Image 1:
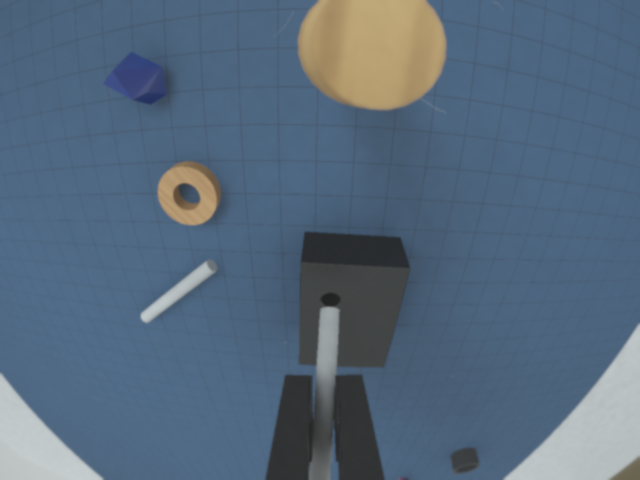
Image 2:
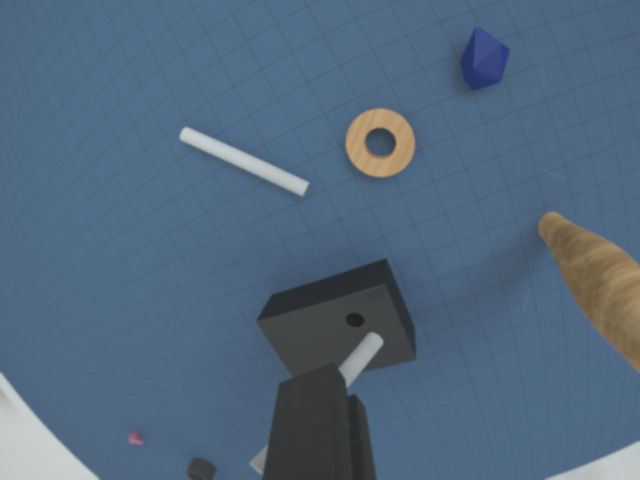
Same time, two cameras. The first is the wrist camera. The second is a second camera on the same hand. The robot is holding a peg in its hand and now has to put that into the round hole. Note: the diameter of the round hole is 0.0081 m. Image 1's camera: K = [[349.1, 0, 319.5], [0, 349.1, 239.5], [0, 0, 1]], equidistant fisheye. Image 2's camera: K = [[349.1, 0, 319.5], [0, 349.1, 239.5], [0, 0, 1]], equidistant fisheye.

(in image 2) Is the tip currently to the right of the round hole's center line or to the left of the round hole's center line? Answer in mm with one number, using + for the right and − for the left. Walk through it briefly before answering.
Tip at [375, 339], round hole at [354, 321]
Gap along the axis ≈ 18.1 mm
Pushed straight in, it lands at [378, 312]
Its miss has a component of 22.1 px to the right
Scale that way ≈ 2.29 px/mm
Offset = 22.1 / 2.29 = 9.7 mm
Answer: +9.7

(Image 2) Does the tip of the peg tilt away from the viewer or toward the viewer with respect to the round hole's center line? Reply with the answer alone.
Toward

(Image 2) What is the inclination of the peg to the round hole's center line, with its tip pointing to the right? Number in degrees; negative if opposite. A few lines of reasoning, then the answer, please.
Tip at [375, 339]
50 mm back along its center line: [290, 436]
If it were straight, that would be at [361, 448]
The difference has a component of 74.2 px to the left
At about 3.33 px/mm, that's 74.2 / 3.33 = 22.3 mm
Its rear end leans asin(22.3 / 50) = 26° that way, so its tip points to the right
Answer: +26

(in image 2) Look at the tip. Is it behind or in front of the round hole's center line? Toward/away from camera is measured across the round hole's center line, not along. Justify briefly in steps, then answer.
Image 2: tip at [375, 339], round hole at [354, 321]
Image 1: tip at [329, 310], round hole at [330, 300]
Let g be the gap along the axis, d the offset away from image 2's camera, and s the offset to the right in image 2
s ≈ 9.6 mm
In image 2 it looks 5.5 mm out along the axis: 0.6 g + 0.8 d - 0.04 s = 5.5
In image 1 it looks -0.3 mm across the axis (right is positive): 0.85 d + 0.53 s = -0.3
Solving: g = 18.3 mm, d = -6.3 mm
Answer: In front
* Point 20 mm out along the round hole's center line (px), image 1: [330, 335]
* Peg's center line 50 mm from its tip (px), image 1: [321, 449]
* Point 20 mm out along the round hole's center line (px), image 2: [348, 350]
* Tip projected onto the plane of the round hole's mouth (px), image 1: [330, 279]

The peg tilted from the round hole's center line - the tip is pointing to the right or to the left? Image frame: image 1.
Right

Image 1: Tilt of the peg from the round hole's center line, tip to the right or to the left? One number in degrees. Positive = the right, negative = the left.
+3
